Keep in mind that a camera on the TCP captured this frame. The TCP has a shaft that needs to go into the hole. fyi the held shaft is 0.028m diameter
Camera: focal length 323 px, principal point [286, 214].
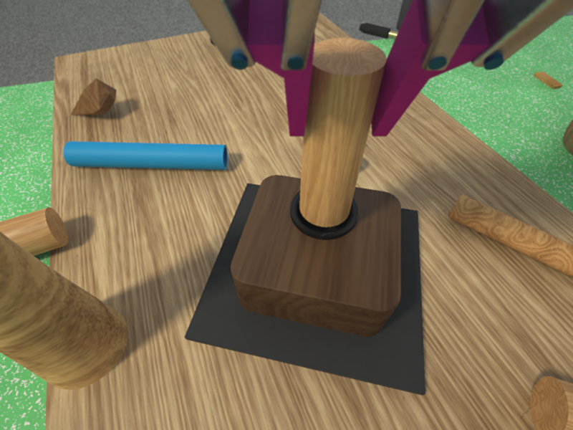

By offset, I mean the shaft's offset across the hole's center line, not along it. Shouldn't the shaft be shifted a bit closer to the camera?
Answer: No
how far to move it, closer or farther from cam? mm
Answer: farther, 5 mm
